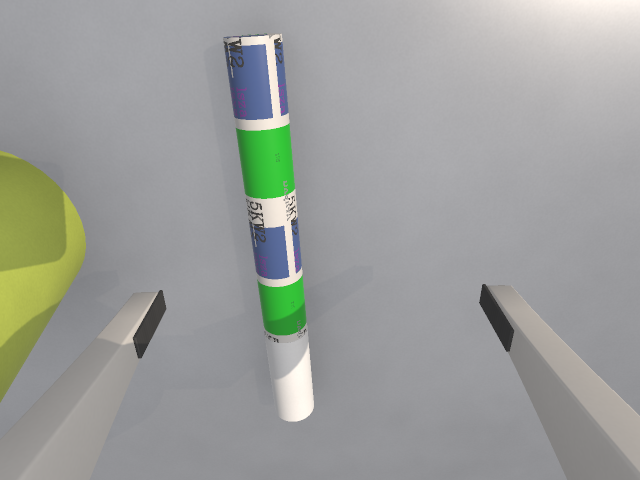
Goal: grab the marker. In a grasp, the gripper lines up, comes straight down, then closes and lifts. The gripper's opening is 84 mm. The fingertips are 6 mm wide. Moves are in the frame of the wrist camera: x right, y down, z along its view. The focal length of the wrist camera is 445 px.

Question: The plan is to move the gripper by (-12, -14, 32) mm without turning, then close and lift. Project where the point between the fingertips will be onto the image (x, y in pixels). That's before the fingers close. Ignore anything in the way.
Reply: (285, 241)

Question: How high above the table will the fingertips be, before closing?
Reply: 7 mm

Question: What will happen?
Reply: It's held firmly, and lifts cleanly.

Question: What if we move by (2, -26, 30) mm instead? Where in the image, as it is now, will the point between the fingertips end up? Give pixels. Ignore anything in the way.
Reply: (328, 208)
